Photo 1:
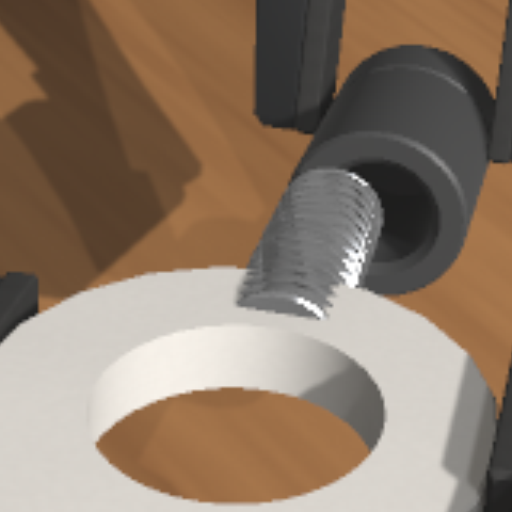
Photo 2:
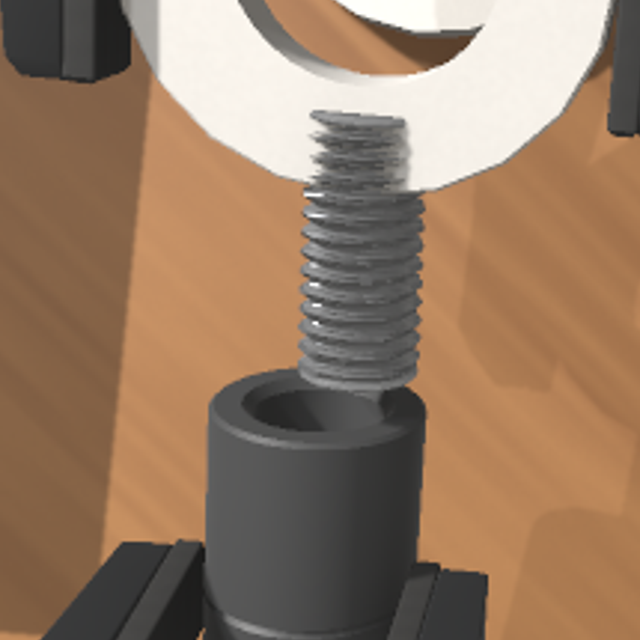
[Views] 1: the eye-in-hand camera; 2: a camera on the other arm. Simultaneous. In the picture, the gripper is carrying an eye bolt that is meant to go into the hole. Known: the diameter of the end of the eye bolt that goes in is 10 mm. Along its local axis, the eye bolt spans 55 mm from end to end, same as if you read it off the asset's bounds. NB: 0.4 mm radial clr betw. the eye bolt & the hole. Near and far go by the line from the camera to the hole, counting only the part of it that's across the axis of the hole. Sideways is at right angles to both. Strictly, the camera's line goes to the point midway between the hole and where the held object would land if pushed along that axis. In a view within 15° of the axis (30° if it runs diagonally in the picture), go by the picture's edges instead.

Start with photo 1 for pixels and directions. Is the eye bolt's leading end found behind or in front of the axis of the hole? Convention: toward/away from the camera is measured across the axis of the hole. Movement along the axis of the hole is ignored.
In front
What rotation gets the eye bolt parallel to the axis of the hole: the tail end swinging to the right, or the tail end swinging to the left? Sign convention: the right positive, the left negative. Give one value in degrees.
-2
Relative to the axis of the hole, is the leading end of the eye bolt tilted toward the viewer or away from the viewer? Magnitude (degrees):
1 degree toward
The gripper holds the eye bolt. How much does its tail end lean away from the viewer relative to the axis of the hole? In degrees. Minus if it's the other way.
1
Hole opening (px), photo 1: (375, 217)
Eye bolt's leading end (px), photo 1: (332, 211)
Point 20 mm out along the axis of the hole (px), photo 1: (328, 324)
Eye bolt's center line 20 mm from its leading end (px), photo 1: (283, 329)
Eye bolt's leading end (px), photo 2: (358, 373)
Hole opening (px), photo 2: (319, 403)
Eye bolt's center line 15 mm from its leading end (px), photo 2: (364, 197)
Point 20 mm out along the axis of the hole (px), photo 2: (329, 173)
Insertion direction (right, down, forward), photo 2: [-0.11, 0.96, 0.27]
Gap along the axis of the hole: 3.7 mm
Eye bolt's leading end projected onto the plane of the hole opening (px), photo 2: (356, 415)
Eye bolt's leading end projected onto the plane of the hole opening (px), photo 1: (340, 194)
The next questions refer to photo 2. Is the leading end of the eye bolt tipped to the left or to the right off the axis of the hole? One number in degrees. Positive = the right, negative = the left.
1
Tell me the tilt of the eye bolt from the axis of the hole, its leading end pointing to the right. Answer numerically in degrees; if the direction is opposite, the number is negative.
1
